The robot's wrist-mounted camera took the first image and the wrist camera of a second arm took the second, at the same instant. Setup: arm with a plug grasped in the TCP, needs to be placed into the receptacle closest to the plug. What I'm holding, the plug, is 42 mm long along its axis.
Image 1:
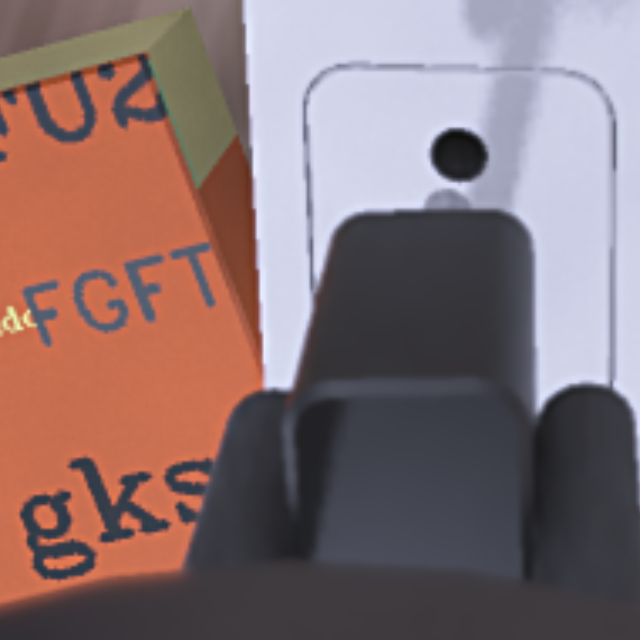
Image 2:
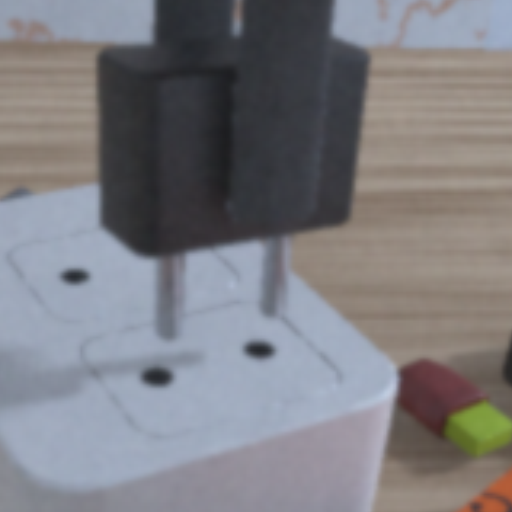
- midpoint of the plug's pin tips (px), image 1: (450, 299)
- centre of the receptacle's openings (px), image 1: (460, 246)
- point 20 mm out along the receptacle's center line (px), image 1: (423, 354)
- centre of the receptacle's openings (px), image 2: (209, 363)
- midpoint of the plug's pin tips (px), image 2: (221, 324)
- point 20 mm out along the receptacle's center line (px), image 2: (215, 253)
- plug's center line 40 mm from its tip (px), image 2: (235, 62)
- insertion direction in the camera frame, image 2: [-0.04, 0.74, 0.67]
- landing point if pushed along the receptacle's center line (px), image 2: (219, 360)
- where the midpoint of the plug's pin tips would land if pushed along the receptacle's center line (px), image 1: (462, 264)
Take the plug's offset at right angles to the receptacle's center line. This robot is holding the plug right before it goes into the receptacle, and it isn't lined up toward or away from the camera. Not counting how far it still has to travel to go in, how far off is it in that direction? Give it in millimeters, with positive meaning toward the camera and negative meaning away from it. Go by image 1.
-2 mm
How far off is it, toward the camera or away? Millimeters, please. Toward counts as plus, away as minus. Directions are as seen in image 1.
-2 mm
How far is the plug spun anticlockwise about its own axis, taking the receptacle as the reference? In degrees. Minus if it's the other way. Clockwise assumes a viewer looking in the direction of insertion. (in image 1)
0
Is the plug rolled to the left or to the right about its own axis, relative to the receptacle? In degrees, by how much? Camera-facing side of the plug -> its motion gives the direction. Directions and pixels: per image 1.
0 degrees
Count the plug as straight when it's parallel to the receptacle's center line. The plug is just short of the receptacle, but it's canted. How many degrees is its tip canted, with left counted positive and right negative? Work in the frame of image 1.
+6°
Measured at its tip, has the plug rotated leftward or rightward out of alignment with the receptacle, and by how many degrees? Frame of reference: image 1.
Leftward, 6°
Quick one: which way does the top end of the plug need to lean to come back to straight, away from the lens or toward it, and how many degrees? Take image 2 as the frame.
Toward the lens, 6°
